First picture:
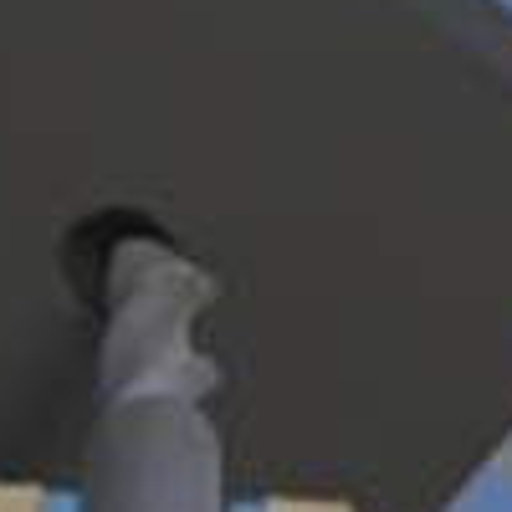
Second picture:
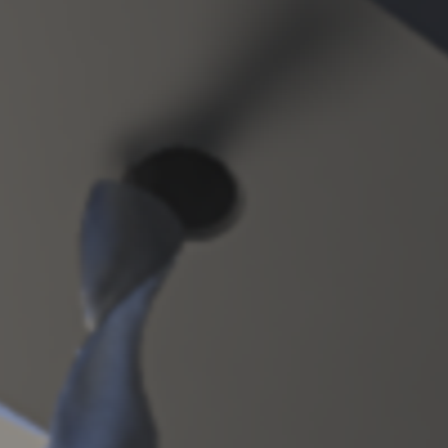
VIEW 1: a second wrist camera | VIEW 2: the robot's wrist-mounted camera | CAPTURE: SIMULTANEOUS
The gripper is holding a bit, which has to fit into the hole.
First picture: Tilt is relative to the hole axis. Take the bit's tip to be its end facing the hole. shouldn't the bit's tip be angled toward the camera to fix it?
yes
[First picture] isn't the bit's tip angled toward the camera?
no
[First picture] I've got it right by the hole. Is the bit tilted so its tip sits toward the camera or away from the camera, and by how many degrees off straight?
Tip away from the camera, 6°
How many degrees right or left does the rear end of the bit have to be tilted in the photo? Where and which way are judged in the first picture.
2° right.
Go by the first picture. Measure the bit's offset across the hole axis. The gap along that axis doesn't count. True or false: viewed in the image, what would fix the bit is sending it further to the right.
False
